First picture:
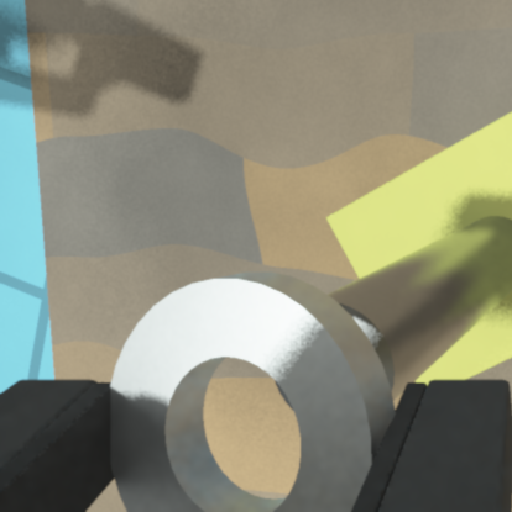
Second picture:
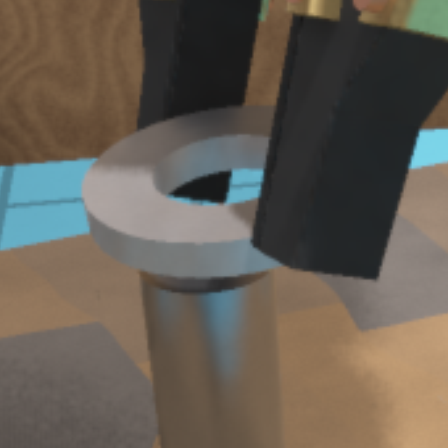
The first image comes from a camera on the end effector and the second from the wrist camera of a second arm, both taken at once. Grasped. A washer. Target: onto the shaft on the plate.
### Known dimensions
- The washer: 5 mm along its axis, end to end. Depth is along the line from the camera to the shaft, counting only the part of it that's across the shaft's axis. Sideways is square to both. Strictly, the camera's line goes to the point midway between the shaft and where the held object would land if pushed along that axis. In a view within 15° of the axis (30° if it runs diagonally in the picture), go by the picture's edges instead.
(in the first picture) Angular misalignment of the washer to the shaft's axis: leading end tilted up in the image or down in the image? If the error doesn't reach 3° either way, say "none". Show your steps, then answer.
Leading end at (265, 421)
10 mm back along its center line: (183, 463)
If it were straight, that would be at (190, 474)
The difference has a component of 13.0 px up in the image
At about 10.15 px/mm, that's 13.0 / 10.15 = 1.3 mm
Its tail end leans asin(1.3 / 10) = 7° that way, so its leading end points down in the image
Answer: Down
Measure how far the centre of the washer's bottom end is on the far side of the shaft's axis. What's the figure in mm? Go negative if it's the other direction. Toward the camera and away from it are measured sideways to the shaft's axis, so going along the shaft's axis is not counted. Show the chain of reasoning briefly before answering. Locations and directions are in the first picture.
The first picture: leading end at (265, 421), shaft at (331, 367)
The second picture: leading end at (231, 203), shaft at (206, 264)
Let g be the gap along the axis, d the offset away from the first picture's camera, and s the offset downward in the first picture
s ≈ 0.8 mm
In the first picture it looks 8.4 mm out along the axis: 0.66 g + 0.75 d - 0.01 s = 8.4
In the second picture it looks 7.0 mm out along the axis: 0.92 g - 0.23 d + 0.33 s = 7.0
Solving: g = 8.3 mm, d = 3.9 mm
Answer: 3.9
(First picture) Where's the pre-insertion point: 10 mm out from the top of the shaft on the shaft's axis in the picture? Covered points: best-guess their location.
(274, 406)
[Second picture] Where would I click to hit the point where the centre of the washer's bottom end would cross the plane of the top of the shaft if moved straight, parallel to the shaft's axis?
(236, 267)
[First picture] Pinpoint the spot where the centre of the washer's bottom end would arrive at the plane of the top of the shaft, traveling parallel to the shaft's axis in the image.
(313, 387)
